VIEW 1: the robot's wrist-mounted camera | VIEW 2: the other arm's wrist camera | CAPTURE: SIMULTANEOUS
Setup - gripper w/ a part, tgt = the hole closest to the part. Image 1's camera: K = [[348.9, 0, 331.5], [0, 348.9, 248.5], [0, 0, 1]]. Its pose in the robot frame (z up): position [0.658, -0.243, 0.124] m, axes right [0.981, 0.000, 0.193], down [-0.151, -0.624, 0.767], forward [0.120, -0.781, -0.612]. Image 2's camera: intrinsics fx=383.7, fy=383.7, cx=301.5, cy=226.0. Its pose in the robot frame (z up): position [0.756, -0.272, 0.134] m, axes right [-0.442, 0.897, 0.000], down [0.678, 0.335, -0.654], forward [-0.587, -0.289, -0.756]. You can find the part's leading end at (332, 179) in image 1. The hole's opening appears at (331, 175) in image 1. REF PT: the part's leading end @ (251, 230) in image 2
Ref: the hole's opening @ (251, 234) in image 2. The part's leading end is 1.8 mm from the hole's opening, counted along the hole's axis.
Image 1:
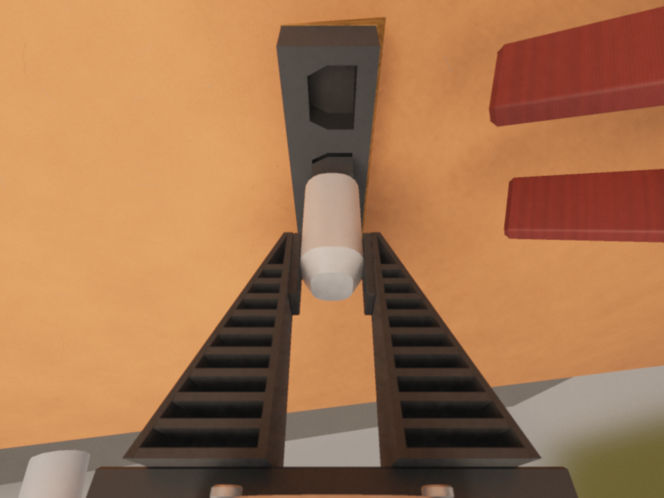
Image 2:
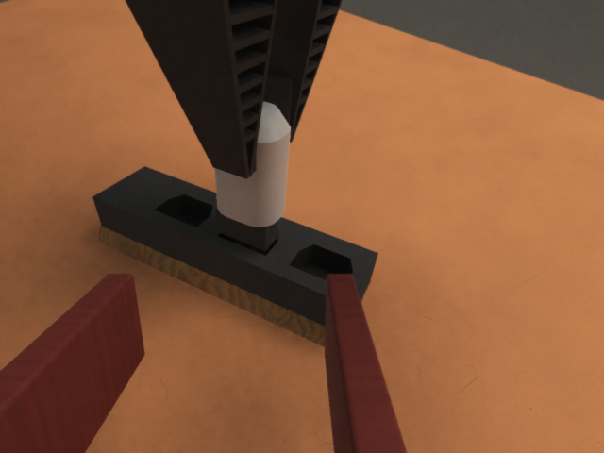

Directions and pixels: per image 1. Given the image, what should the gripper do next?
It's lined up and straight, so guide it straight in.
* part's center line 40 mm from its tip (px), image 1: (332, 261)
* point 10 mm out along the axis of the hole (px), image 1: (332, 193)
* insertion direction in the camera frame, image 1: [0.00, -0.78, 0.62]
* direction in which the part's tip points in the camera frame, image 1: [0.00, -0.78, 0.62]
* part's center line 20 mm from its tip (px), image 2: (251, 187)
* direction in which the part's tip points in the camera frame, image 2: [-0.09, 0.77, 0.63]
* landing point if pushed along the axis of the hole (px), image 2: (251, 234)
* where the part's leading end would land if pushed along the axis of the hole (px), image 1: (331, 176)
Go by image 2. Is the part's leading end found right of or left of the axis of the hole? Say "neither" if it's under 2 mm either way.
neither
